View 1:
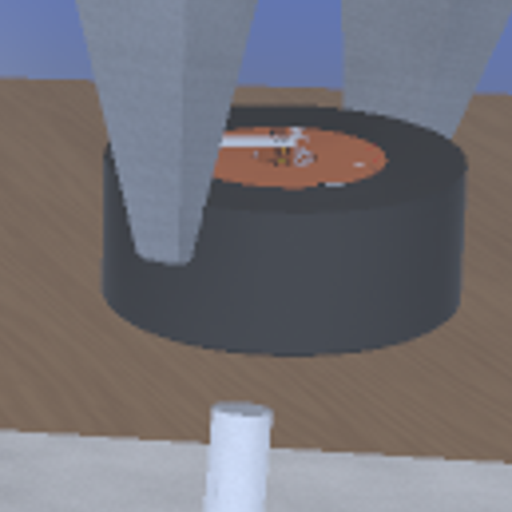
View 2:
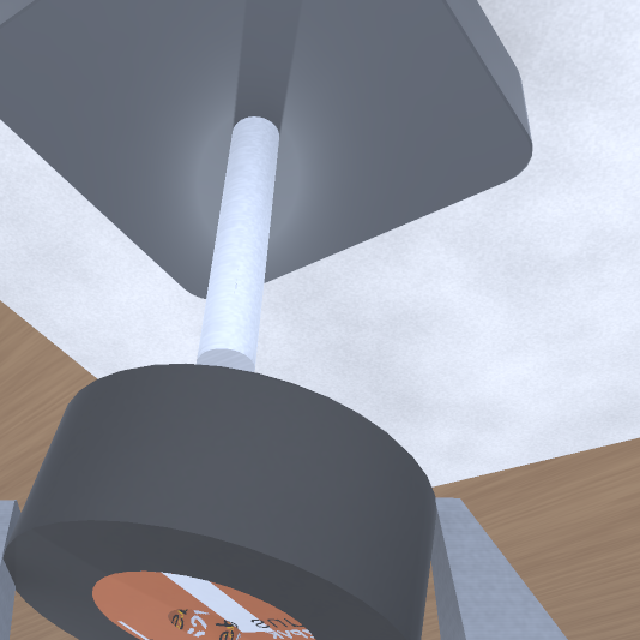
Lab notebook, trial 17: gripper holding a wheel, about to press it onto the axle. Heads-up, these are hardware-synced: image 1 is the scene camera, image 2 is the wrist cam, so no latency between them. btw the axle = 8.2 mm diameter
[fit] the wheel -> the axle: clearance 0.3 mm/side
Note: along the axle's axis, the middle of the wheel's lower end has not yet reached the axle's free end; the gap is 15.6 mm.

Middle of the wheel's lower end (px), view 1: [280, 296]
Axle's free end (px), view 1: [242, 409]
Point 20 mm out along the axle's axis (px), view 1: [253, 266]
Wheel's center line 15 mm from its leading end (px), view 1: [284, 192]
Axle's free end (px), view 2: [225, 366]
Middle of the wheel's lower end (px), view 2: [245, 475]
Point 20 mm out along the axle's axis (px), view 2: [208, 494]
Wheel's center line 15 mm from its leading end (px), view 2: [215, 584]
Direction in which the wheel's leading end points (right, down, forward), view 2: [0.24, -0.75, 0.61]
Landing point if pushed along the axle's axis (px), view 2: [255, 378]
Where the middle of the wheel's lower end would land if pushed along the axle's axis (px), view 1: [271, 407]

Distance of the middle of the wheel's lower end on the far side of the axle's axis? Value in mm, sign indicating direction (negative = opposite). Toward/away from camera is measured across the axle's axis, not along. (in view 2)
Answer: +1.9

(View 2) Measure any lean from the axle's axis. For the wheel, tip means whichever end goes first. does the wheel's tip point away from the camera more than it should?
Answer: no

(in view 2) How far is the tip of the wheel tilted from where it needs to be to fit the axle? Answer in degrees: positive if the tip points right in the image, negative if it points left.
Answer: +8°

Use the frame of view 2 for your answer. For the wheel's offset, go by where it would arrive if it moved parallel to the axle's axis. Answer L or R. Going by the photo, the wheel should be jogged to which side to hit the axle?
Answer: L

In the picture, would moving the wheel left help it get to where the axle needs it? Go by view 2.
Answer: Yes

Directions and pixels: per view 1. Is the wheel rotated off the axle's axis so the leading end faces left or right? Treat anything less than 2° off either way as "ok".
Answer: Right

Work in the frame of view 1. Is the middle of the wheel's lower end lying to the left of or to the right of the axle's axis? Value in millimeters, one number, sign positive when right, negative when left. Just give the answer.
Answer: +4.0

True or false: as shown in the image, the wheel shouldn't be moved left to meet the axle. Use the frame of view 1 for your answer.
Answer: False
